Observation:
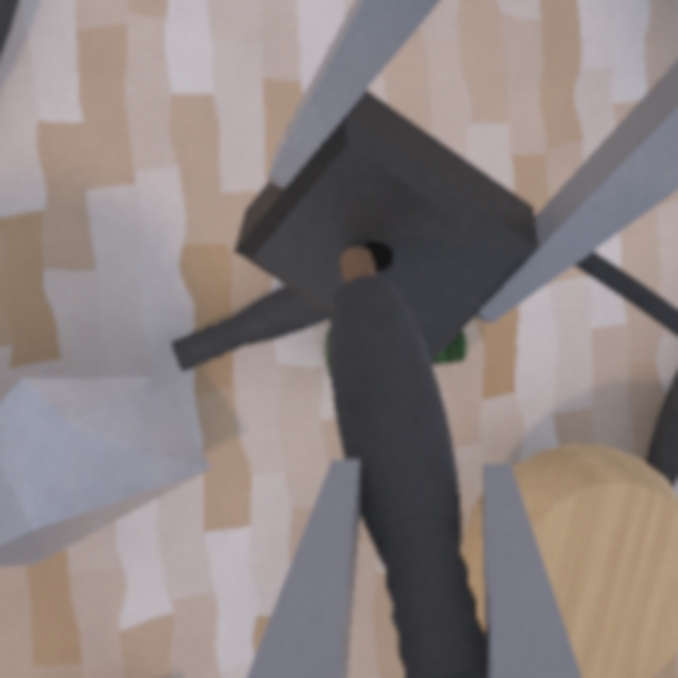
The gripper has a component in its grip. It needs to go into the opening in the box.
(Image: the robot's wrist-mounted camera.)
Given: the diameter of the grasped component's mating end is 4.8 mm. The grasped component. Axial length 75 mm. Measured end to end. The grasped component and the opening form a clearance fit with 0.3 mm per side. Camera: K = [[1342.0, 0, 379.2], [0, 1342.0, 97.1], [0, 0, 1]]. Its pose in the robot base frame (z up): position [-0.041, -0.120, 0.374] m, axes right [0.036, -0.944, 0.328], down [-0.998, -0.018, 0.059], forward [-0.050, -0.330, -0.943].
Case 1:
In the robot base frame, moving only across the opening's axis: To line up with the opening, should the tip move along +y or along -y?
-y
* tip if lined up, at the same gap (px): [375, 266]

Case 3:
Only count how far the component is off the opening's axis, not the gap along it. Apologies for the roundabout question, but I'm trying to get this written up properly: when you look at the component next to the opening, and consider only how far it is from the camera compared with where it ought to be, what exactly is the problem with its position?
It's too close to the camera

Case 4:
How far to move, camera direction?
1.0 mm away from the camera.

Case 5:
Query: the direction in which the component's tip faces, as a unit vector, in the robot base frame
[0.46, -0.13, -0.88]
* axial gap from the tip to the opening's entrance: 2.8 mm
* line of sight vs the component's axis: 38.2°
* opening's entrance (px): [376, 257]
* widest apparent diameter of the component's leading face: 32 px
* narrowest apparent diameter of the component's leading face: 25 px

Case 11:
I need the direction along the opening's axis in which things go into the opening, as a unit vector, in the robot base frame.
[0.37, -0.34, -0.87]
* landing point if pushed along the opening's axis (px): [356, 249]
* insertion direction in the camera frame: [0.05, -0.41, 0.91]

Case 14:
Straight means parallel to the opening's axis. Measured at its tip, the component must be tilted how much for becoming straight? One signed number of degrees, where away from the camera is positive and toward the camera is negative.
+5.4°

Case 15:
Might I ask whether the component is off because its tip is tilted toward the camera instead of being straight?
Yes
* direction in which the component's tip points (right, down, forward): [-0.15, -0.50, 0.85]

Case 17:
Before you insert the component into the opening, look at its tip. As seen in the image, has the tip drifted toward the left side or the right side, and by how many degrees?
The left side, 11.8 degrees

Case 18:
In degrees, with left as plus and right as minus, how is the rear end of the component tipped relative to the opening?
-11.8°
